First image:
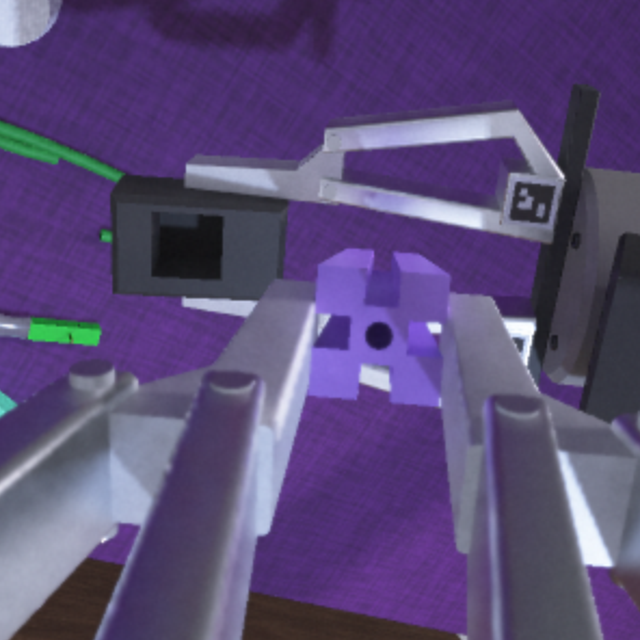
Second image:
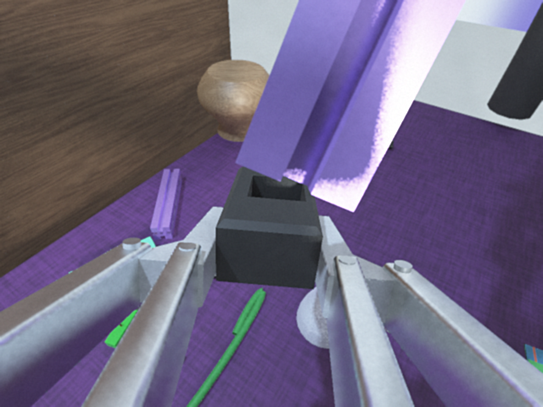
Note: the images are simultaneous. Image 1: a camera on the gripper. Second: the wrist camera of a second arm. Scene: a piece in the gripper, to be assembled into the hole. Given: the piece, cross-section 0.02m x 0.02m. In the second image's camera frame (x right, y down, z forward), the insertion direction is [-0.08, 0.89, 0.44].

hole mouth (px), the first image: (187, 246)
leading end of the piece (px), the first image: (380, 286)
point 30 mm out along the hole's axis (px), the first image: (176, 285)
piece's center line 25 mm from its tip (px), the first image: (380, 293)
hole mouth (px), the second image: (277, 187)
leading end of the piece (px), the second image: (291, 174)
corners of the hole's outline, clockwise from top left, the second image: (252, 175), (303, 179), (306, 201), (247, 196)
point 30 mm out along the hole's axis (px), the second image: (284, 107)
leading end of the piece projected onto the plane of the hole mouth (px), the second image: (278, 286)
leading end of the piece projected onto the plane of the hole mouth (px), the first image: (369, 252)

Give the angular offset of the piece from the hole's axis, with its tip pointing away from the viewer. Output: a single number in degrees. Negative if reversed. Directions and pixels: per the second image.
-10

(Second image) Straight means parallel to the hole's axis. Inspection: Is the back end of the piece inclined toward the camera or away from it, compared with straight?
The back end is inclined 10° away from the camera.

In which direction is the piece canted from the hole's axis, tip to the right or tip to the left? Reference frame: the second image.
left

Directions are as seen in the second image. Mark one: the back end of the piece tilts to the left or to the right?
right

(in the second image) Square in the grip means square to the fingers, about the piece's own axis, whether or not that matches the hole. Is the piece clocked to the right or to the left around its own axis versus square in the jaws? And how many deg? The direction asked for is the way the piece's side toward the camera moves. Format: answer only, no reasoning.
0°

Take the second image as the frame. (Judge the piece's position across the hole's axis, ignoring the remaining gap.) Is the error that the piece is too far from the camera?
No
